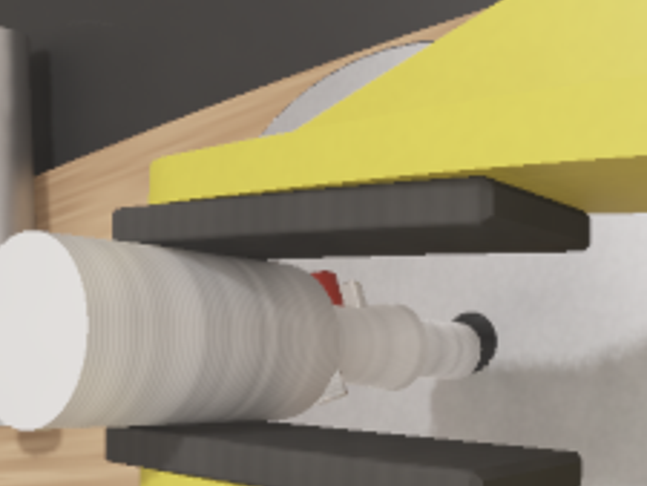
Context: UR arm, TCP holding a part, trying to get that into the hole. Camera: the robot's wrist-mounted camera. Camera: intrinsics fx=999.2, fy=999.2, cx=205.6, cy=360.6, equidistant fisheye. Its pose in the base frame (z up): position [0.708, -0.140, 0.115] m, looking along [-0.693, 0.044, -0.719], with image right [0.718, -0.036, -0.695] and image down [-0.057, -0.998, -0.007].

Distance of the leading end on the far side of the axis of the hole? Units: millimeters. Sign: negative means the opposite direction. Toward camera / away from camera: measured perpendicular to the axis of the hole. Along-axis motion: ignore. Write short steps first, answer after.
Leading end at (458, 350), hole at (470, 342)
Gap along the axis ≈ 0.5 mm
Pushed straight in, it lands at (460, 350)
Its miss has a component of 9.8 px to the far side
Scale that way ≈ 8.84 px/mm
Offset = 9.8 / 8.84 = 1.1 mm
Answer: 1.1
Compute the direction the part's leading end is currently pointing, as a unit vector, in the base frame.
[0.00, -0.01, -1.00]
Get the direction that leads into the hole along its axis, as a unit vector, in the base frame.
[0.00, 0.00, -1.00]
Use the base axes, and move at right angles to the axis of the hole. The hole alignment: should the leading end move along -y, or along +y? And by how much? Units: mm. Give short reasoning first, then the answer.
Move toward the bottom of the picture ≈ -0.8 mm, along [-0.10, -1.00, 0.00]
Move to the far side ≈ -1.1 mm, along [-1.00, 0.10, 0.00]
y: -0.8 × -1.0 + -1.1 × 0.1 = 0.7 mm
Answer: +y, 0.7 mm
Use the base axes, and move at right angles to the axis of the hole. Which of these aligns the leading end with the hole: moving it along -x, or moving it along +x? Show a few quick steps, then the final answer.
Move toward the bottom of the picture ≈ -0.8 mm, along [-0.10, -1.00, 0.00]
Move to the far side ≈ -1.1 mm, along [-1.00, 0.10, 0.00]
x: -0.8 × -0.1 + -1.1 × -1.0 = 1.2 mm
Answer: +x
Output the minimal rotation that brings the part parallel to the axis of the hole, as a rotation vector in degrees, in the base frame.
[1, 0, 0]
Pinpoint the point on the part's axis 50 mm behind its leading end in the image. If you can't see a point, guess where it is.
(37, 330)
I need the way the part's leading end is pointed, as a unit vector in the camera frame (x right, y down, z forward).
[0.69, 0.02, 0.72]
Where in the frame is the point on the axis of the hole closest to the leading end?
(468, 342)
